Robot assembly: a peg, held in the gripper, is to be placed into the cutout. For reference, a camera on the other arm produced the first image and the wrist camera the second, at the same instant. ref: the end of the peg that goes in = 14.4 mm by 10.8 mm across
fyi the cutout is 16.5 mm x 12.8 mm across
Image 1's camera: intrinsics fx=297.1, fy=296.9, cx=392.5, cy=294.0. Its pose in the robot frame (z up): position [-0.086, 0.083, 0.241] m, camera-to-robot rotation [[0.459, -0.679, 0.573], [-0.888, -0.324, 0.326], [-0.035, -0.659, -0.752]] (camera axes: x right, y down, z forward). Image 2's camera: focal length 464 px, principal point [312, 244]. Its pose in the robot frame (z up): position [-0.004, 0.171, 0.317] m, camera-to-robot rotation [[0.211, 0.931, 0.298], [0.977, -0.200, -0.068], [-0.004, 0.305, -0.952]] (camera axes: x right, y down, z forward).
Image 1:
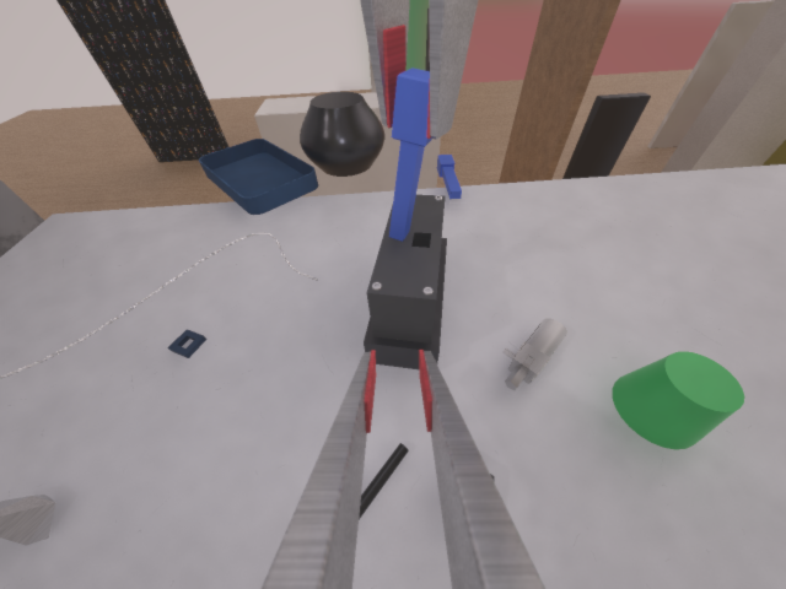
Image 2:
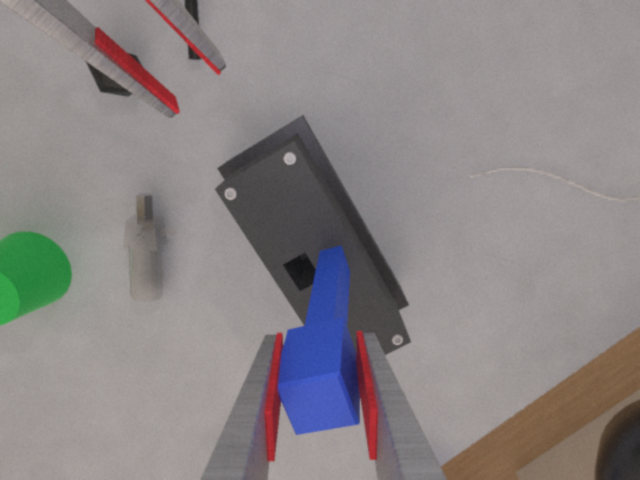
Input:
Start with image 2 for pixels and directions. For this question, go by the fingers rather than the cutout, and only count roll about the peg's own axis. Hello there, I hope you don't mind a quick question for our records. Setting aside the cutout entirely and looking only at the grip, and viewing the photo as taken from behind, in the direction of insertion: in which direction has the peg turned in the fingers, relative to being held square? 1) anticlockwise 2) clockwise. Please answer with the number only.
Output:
1
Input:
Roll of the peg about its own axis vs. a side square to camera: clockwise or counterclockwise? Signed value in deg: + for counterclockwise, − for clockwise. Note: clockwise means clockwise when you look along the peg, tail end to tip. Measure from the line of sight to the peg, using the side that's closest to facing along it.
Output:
23.5
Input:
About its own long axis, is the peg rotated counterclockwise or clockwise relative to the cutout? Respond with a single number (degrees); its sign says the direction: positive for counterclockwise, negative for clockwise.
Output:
-12.4
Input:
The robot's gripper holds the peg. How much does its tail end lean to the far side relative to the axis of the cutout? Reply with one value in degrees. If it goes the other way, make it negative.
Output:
6.4
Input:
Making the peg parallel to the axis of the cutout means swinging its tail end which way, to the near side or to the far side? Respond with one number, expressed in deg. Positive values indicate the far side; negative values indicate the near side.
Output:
-6.4
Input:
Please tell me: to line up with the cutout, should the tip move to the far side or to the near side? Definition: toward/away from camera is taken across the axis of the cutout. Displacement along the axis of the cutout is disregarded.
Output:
far side
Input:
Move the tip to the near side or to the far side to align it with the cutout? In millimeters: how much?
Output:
6.0 mm to the far side
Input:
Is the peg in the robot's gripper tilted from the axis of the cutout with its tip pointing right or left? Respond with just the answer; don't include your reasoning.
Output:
right
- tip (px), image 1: [399, 234]
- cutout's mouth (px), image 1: [421, 239]
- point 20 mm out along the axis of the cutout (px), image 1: [422, 216]
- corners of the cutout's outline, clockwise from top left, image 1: [414, 232], [431, 233], [429, 247], [411, 246]
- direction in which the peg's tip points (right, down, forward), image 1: [-0.11, 0.67, 0.73]
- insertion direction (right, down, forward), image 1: [0.04, 0.66, 0.75]
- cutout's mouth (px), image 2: [302, 272]
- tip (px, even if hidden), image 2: [335, 260]
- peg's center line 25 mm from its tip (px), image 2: [331, 286]
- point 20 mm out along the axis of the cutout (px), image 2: [301, 288]
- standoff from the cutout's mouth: 1.3 mm
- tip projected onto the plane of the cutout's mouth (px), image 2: [335, 259]
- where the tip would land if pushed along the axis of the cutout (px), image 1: [399, 236]
